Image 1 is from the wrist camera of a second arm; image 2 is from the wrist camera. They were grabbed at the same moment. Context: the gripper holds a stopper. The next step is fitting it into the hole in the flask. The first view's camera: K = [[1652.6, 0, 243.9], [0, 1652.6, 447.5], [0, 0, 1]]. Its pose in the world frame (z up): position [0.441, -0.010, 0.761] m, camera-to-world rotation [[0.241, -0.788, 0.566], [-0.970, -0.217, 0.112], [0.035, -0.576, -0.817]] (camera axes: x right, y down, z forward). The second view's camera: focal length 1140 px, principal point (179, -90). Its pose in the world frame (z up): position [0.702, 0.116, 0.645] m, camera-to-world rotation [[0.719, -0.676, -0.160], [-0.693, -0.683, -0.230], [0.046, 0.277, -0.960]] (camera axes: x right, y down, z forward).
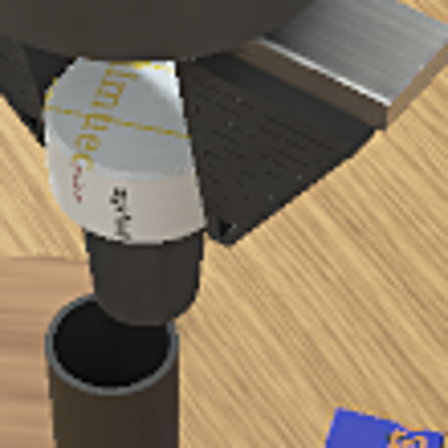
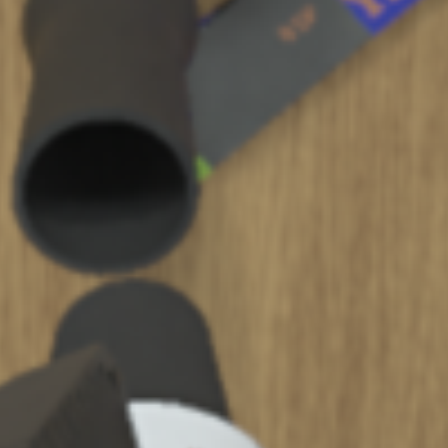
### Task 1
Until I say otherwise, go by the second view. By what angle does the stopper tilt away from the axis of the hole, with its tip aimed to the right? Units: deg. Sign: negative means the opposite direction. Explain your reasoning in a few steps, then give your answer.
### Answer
Tip at (132, 347)
10 mm back along its center line: (133, 402)
If it were straight, that would be at (133, 402)
The difference has a component of 0.0 px to the right
At about 8.54 px/mm, that's 0.0 / 8.54 = 0.0 mm
Its tail end leans asin(0.0 / 10) = 0° that way
Answer: 0
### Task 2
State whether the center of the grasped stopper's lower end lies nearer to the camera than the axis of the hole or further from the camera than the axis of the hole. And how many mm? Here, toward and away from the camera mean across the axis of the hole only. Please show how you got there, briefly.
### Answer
The second view: tip at (132, 347), hole at (105, 193)
The first view: tip at (145, 285), hole at (111, 341)
Let g be the gap along the axis, d the offset away from the second view's camera, and s the offset to the right in the second view
s ≈ 3.8 mm
In the second view it looks 18.7 mm out along the axis: 0.5 g + 0.87 d - 0.02 s = 18.7
In the first view it looks 10.3 mm out along the axis: 0.63 g - 0.7 d + 0.34 s = 10.3
Solving: g = 23.4 mm, d = 8.2 mm
Answer: 8.2 mm further
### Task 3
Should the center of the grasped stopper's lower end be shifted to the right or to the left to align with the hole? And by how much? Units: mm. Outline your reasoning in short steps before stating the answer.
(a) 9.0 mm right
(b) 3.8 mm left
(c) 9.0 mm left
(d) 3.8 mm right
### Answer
Tip at (132, 347), hole at (105, 193)
Gap along the axis ≈ 23.4 mm
Pushed straight in, it lands at (131, 243)
Its miss has a component of 26.1 px to the right
Scale that way ≈ 6.94 px/mm
Offset = 26.1 / 6.94 = 3.8 mm
Answer: b
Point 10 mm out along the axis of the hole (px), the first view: (110, 309)
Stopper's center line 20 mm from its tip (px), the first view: (144, 212)
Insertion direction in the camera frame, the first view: [-0.03, 0.58, 0.82]
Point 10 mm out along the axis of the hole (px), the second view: (104, 232)
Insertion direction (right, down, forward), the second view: [-0.05, -0.28, 0.96]
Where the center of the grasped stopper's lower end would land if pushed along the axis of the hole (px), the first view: (147, 361)
